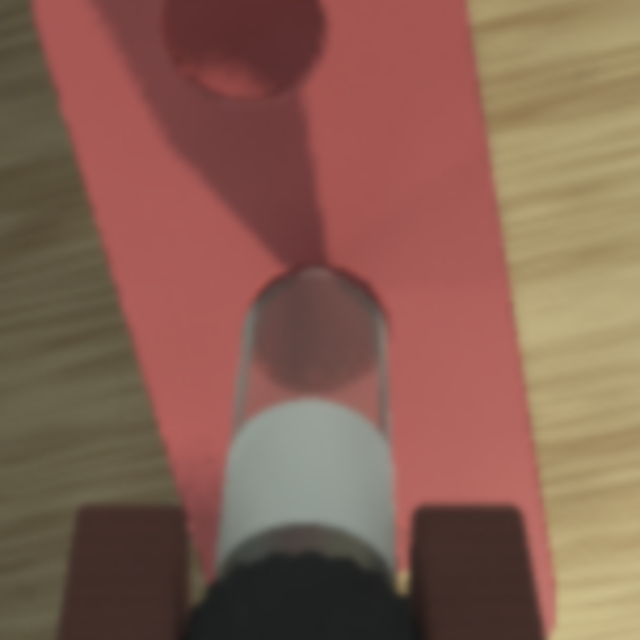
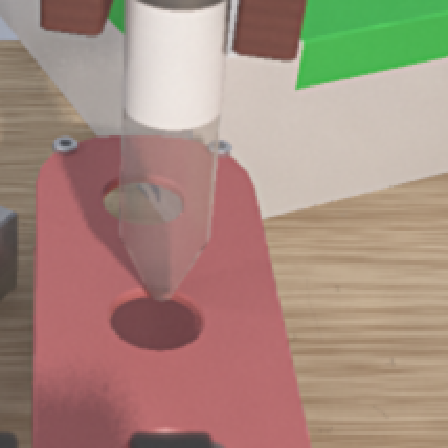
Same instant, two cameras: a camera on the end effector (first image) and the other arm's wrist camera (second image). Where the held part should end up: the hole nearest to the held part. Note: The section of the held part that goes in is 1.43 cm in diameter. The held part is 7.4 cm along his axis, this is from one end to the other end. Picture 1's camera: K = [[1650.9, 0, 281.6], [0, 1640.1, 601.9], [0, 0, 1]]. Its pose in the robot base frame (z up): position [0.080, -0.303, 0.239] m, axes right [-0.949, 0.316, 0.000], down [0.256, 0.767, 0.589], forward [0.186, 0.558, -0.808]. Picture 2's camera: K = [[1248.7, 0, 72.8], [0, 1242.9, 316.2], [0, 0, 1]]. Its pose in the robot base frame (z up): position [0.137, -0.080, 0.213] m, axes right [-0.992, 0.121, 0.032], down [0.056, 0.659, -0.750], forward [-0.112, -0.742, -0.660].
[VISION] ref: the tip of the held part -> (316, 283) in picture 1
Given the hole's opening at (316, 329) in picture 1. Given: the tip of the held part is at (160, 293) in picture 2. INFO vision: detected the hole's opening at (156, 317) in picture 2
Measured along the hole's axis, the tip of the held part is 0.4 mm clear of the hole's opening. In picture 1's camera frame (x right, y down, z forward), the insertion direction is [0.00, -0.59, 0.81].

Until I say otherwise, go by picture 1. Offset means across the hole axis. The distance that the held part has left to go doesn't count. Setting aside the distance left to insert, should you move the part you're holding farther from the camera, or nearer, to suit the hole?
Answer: Farther
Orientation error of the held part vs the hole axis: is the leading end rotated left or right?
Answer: Right
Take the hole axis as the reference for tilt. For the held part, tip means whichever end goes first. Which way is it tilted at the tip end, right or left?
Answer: right
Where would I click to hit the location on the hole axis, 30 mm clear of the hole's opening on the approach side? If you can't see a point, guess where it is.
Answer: (321, 478)
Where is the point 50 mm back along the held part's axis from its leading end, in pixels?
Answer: (306, 562)
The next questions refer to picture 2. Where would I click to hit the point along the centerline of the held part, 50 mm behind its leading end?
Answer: (177, 18)
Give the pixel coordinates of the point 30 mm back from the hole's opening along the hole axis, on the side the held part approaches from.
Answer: (171, 162)
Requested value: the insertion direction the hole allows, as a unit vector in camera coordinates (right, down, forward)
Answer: [-0.03, 0.75, 0.66]
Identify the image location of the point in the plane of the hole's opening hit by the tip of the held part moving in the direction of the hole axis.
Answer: (160, 295)
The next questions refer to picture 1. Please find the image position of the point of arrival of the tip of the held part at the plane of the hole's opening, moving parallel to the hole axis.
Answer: (316, 281)
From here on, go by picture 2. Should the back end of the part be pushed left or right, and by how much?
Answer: Right, 1.9°
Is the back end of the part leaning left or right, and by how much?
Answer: Left, 1.9°
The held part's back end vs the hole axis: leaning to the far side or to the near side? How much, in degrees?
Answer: Near side, 0.9°
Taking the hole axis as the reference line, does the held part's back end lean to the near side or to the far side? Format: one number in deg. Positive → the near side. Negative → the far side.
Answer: 0.9
